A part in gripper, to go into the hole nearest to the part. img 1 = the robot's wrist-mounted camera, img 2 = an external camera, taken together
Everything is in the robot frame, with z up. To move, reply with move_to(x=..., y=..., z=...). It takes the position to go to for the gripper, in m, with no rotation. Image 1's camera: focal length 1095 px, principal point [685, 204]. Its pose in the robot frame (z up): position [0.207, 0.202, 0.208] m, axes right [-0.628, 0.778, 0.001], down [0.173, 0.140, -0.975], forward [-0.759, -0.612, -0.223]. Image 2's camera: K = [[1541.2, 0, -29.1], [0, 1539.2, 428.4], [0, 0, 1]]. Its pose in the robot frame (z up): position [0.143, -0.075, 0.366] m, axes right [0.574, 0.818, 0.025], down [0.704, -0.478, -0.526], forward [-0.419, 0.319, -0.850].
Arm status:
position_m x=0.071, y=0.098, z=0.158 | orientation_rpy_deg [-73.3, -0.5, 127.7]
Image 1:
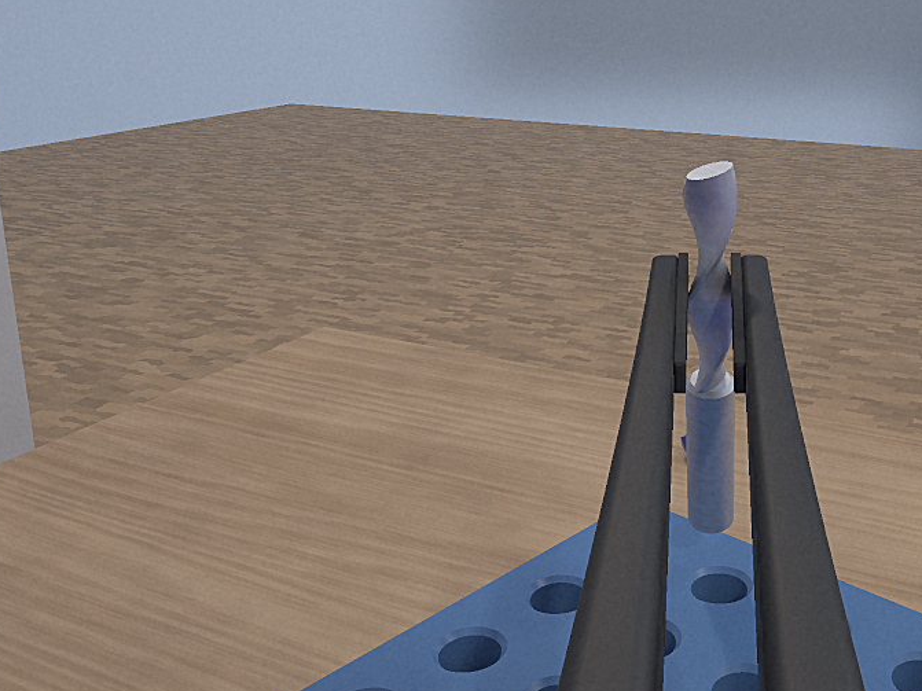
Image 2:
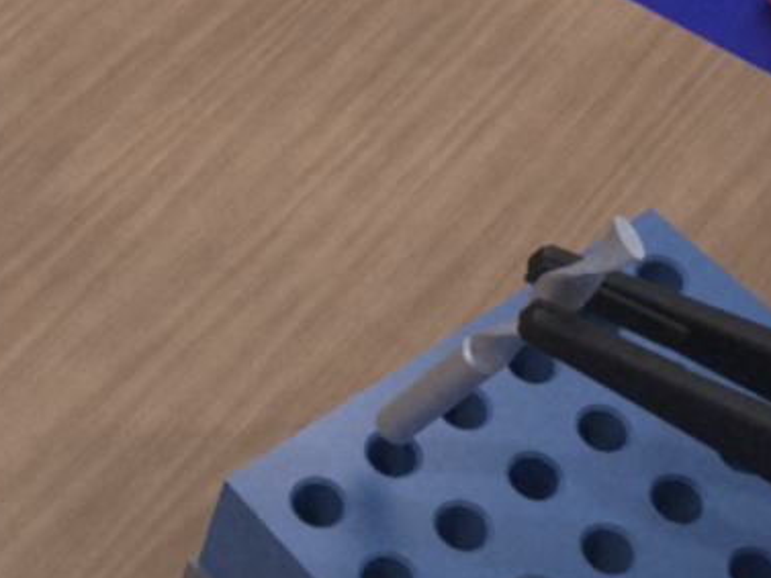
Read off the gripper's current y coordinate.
0.098 m
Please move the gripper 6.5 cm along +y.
move_to(x=0.071, y=0.163, z=0.158)
